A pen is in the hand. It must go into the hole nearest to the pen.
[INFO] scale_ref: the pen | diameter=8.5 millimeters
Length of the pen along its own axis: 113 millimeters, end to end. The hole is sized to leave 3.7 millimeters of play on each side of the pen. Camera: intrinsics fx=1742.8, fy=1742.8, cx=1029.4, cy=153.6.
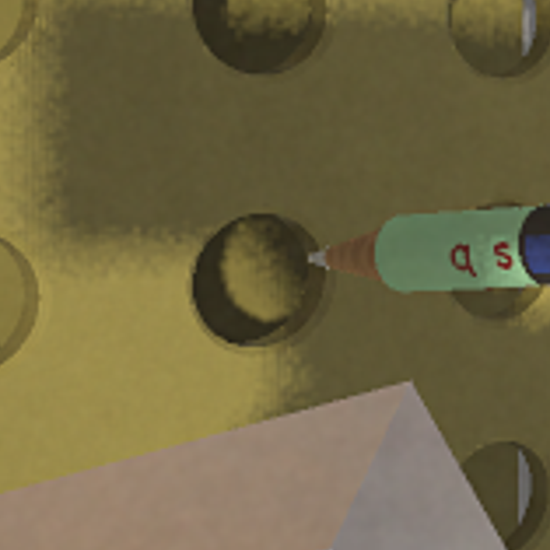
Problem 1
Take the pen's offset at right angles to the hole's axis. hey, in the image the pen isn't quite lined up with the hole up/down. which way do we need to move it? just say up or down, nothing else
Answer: down
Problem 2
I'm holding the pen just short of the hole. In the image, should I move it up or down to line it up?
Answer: down
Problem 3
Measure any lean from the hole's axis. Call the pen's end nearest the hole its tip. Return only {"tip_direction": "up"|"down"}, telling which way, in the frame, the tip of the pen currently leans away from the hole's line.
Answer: {"tip_direction": "down"}
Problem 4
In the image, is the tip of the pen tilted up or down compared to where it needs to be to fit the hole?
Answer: down
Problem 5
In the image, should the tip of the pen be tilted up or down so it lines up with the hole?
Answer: up
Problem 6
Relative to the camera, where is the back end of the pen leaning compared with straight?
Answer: Away from the camera
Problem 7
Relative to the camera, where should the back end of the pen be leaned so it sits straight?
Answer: Toward the camera
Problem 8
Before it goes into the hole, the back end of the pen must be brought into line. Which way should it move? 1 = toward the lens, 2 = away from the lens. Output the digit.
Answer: 1
